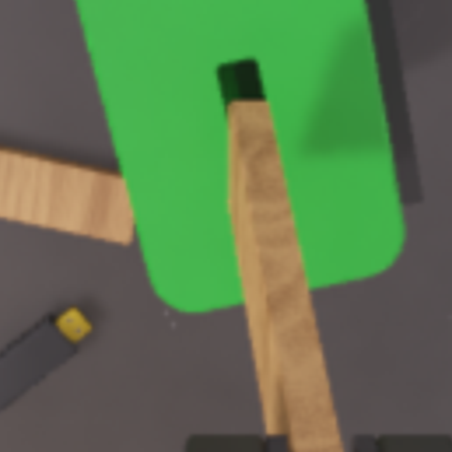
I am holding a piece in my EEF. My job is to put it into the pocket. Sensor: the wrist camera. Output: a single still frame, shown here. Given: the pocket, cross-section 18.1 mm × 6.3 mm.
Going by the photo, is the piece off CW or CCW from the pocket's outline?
It's off 12° CW.

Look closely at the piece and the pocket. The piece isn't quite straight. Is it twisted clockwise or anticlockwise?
clockwise

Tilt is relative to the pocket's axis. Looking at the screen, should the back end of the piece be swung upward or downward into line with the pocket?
upward

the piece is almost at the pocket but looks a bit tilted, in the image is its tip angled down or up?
its tip is angled up.

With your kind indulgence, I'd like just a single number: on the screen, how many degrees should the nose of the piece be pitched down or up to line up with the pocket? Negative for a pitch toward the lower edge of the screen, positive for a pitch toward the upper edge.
-21°

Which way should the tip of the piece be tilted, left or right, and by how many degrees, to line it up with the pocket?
Right, 7 degrees

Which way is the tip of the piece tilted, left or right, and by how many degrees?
Left, 7 degrees

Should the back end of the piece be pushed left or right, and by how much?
Left, 7°

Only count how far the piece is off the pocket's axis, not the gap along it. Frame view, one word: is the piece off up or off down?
down

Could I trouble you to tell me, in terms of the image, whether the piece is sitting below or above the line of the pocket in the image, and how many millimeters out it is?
Below, 1.2 mm
